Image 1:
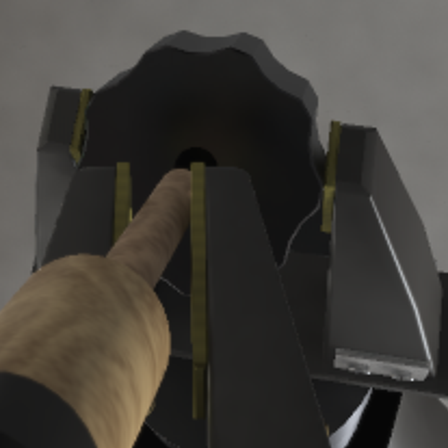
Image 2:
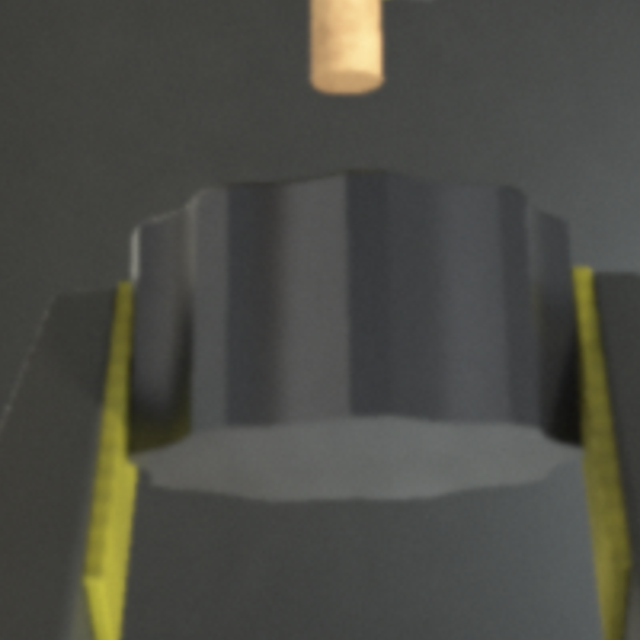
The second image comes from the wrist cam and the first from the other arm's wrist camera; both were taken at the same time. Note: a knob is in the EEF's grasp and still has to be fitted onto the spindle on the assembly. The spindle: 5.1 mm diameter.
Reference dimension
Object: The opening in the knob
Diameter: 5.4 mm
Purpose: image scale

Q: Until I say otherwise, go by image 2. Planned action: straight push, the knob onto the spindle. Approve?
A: Yes. It's lined up and straight, so push it straight on.
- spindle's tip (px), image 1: (181, 191)
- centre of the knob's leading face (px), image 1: (196, 169)
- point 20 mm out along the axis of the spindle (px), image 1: (205, 154)
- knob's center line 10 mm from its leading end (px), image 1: (206, 152)
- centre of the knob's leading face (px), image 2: (351, 236)
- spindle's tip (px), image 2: (347, 81)
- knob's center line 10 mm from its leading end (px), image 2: (354, 378)
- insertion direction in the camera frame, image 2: [-0.03, -0.88, 0.47]
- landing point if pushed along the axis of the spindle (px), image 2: (347, 81)
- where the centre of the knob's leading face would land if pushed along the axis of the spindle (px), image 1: (181, 192)
